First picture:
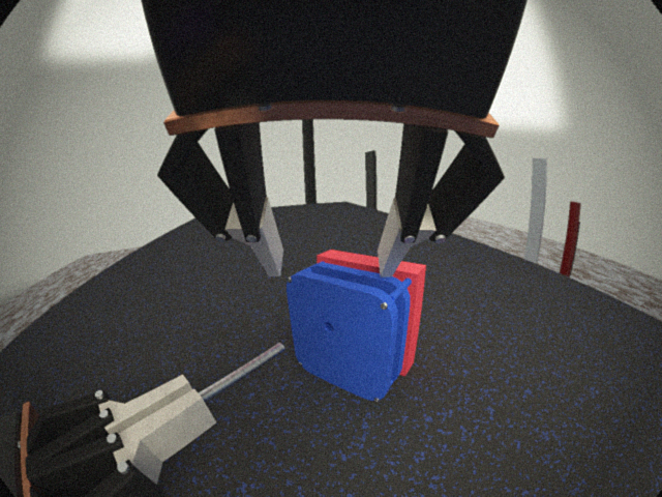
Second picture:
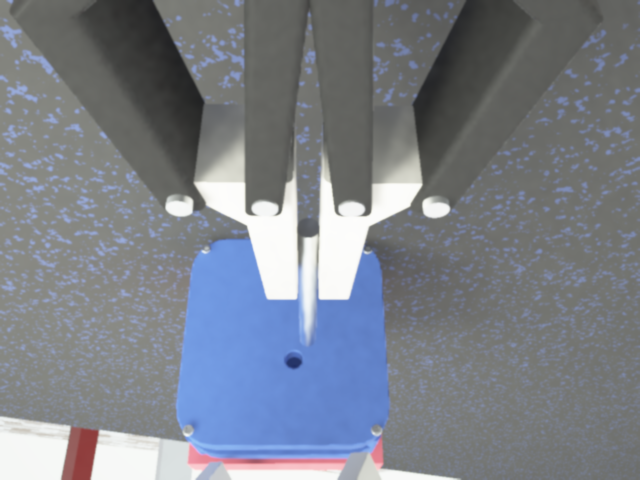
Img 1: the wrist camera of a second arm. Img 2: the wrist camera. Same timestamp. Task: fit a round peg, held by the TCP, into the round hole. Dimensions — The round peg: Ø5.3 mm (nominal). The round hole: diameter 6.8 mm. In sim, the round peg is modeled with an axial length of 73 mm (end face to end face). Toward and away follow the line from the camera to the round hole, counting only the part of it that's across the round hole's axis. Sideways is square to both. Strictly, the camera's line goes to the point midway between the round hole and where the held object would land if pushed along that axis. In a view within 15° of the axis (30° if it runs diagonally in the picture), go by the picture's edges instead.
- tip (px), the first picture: (281, 346)
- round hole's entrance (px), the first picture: (328, 327)
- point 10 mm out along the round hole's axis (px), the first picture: (318, 334)
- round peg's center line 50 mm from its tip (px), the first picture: (206, 394)
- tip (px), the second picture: (307, 338)
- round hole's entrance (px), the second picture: (293, 359)
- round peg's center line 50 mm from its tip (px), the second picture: (308, 272)
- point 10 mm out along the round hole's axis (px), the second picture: (293, 351)
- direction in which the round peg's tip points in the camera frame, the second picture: [-0.02, 0.49, 0.87]
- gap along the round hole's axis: 0.036 m
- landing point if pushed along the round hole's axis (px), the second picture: (307, 371)
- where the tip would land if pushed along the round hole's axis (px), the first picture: (321, 319)
